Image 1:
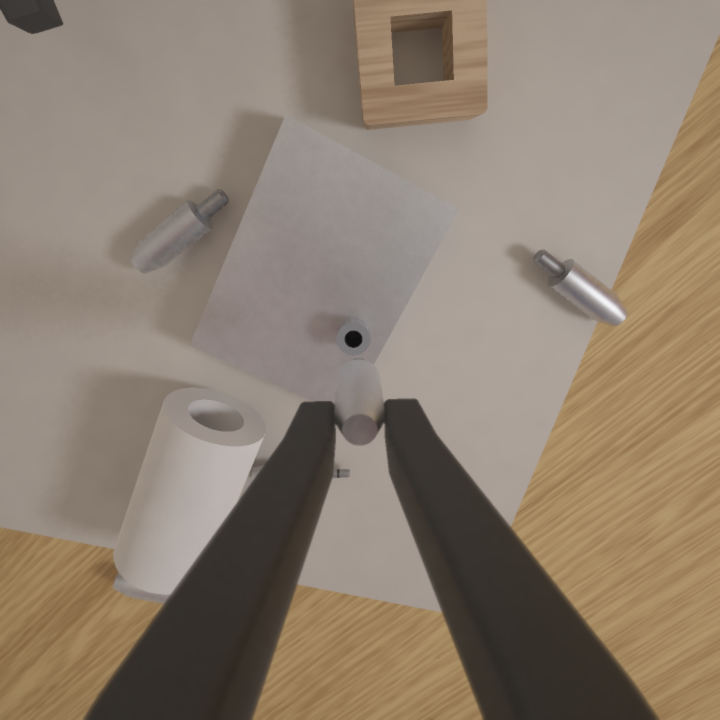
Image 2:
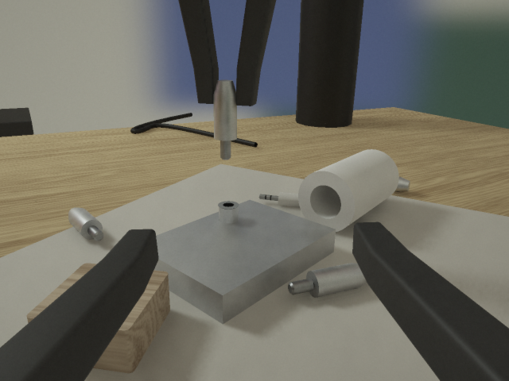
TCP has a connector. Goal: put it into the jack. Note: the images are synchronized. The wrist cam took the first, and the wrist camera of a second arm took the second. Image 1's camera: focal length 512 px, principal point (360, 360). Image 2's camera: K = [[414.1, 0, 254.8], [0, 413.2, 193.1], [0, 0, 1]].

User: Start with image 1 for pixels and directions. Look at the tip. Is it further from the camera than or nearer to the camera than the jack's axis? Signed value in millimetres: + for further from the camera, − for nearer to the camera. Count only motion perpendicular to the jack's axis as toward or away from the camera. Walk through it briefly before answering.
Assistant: Image 1: tip at (358, 365), jack at (353, 339)
Image 2: tip at (225, 158), jack at (228, 204)
Let g be the gap along the axis, d the offset away from image 1's camera, and s the offset to the right in image 1
s ≈ 1.5 mm
In image 1 it looks 7.6 mm out along the axis: 0.3 g + 0.95 d - 0.01 s = 7.6
In image 2 it looks 24.0 mm out along the axis: 0.93 g + 0.36 d + 0.12 s = 24.0
Solving: g = 25.6 mm, d = -0.1 mm
Final answer: -0.1
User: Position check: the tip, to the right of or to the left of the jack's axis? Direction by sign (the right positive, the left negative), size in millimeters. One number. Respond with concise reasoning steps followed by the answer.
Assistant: Tip at (358, 365), jack at (353, 339)
Gap along the axis ≈ 25.7 mm
Pushed straight in, it lands at (357, 339)
Its miss has a component of 4.4 px to the right
Scale that way ≈ 2.99 px/mm
Offset = 4.4 / 2.99 = 1.5 mm
Final answer: 1.5
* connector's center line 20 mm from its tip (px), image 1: (359, 393)
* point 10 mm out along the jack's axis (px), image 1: (353, 348)
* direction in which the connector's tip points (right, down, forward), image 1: [-0.01, -0.34, 0.94]
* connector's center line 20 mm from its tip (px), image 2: (225, 120)
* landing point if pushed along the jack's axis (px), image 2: (225, 204)
